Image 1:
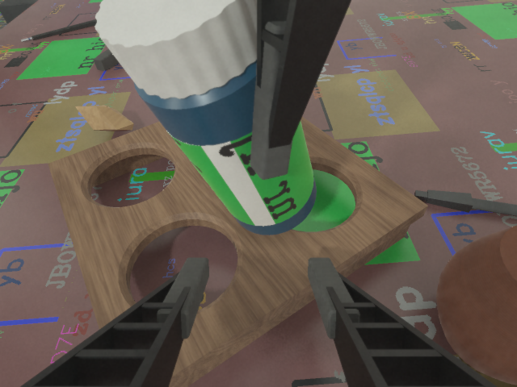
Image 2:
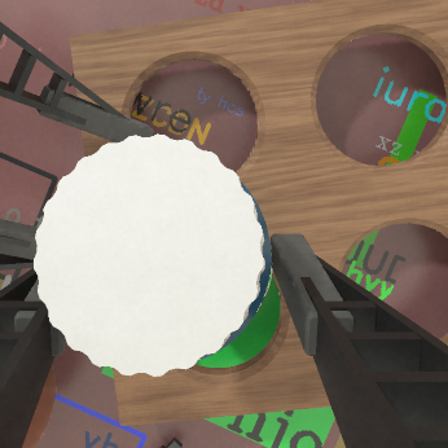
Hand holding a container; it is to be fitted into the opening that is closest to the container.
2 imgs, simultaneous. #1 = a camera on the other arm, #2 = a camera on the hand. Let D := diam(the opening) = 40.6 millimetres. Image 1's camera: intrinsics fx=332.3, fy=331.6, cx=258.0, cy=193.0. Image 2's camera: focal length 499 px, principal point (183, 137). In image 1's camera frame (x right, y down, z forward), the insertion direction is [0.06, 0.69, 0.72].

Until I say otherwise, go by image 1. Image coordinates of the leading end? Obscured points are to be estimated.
(273, 196)
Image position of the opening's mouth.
(307, 190)
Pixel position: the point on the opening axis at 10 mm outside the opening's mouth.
(309, 172)
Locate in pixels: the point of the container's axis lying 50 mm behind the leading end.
(230, 108)
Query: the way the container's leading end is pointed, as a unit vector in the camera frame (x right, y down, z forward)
[0.26, 0.48, 0.84]
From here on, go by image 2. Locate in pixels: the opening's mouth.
(216, 312)
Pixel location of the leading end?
(213, 263)
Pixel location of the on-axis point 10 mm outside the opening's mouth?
(216, 325)
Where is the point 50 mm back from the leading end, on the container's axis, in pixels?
(184, 256)
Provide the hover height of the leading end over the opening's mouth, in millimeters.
5.7 mm
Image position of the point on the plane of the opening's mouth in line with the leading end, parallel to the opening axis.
(213, 258)
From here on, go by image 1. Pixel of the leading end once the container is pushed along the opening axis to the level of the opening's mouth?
(273, 206)
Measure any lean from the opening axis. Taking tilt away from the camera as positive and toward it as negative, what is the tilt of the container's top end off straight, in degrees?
-15°
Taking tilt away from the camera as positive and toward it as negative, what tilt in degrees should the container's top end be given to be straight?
+15°
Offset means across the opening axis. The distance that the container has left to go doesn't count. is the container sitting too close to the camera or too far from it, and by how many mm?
too close to the camera, 9.2 mm
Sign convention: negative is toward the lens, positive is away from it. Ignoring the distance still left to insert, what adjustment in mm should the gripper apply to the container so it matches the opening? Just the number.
9.2
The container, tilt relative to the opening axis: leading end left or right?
right
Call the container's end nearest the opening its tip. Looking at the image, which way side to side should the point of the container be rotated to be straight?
Left
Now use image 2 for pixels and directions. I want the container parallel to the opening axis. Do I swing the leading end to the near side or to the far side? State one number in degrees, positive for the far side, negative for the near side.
-17
